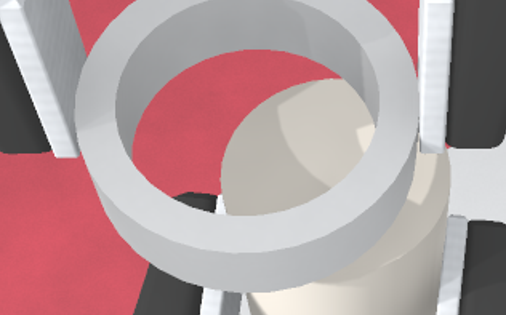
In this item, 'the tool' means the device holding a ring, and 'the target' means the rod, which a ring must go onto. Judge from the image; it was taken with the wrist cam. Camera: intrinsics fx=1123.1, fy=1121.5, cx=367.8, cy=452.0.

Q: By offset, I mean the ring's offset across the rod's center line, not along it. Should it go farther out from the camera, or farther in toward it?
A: Farther in toward the camera, 1.2 mm.

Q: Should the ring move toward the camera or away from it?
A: toward

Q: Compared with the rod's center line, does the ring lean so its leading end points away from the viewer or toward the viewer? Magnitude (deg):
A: Away, 0.9°

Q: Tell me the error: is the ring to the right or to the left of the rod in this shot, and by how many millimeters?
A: To the left, 6.7 millimeters

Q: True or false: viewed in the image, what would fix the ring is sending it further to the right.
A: True

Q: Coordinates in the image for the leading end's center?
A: (255, 150)

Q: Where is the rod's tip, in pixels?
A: (335, 173)

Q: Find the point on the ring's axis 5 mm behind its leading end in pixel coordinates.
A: (249, 114)

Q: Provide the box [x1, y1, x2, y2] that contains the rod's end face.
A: [220, 78, 450, 275]

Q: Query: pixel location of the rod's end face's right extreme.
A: (449, 160)

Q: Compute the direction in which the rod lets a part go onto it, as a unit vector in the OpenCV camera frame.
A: [0.01, 0.34, 0.94]

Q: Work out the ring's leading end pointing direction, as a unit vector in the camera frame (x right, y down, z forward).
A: [-0.01, 0.33, 0.94]

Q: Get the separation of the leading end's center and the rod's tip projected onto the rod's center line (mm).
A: 2.9 mm

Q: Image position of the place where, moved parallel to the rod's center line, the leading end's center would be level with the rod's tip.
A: (258, 170)

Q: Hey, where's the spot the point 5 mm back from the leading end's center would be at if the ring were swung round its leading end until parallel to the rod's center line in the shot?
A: (248, 114)
